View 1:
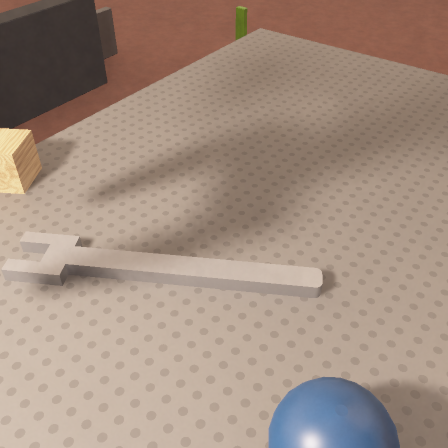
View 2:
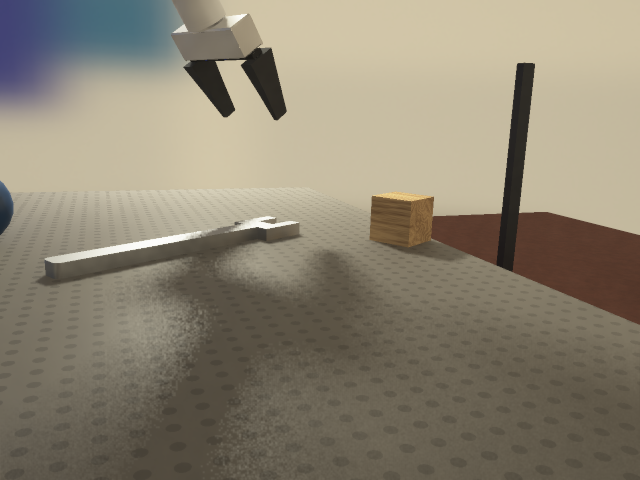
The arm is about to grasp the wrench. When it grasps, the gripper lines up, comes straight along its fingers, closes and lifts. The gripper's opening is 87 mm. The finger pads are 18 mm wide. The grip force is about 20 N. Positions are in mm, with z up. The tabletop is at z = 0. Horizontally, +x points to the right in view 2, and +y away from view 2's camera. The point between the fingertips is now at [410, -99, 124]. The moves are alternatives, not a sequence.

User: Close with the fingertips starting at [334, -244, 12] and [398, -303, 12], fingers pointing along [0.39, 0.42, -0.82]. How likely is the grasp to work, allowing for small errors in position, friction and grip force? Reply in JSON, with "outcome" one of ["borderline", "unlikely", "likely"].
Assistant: {"outcome": "likely"}

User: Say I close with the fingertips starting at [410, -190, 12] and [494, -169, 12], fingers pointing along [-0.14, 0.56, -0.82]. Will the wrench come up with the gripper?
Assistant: No.

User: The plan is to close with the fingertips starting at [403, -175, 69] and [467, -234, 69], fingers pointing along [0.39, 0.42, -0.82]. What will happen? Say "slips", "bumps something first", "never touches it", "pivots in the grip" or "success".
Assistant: never touches it

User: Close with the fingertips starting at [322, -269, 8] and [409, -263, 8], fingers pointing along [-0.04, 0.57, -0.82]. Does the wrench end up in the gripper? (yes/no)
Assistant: no

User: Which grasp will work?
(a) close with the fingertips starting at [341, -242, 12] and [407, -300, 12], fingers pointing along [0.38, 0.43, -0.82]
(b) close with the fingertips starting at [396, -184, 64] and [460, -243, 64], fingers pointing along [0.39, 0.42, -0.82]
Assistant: (a)

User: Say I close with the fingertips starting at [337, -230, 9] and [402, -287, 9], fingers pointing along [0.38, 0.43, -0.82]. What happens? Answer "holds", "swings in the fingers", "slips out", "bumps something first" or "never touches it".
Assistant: holds

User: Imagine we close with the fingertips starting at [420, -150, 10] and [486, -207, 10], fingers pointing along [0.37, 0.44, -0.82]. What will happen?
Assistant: It swings in the fingers, since they grip too far from its center of mass.

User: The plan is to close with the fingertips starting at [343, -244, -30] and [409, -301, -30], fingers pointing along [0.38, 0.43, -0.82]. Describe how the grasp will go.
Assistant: A finger hits the table on the way in.
